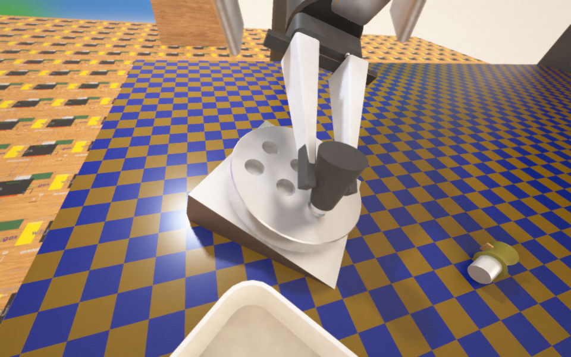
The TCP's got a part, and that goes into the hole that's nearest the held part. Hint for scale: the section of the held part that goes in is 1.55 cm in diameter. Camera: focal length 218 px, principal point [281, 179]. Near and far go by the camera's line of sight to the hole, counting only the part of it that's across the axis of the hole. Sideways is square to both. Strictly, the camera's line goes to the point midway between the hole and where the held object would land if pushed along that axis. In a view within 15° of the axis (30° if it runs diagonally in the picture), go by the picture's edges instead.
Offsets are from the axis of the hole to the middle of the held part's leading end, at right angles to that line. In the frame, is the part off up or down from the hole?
down

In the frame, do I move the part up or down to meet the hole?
up

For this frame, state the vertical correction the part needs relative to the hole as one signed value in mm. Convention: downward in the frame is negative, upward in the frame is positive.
+1.3 mm

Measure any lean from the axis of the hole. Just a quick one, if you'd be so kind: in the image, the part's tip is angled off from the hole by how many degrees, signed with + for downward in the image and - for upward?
+16°

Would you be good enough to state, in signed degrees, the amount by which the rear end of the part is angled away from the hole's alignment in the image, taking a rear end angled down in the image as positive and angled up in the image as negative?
-16°

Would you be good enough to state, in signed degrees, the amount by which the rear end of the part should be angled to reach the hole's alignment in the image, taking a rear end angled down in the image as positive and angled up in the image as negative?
+16°
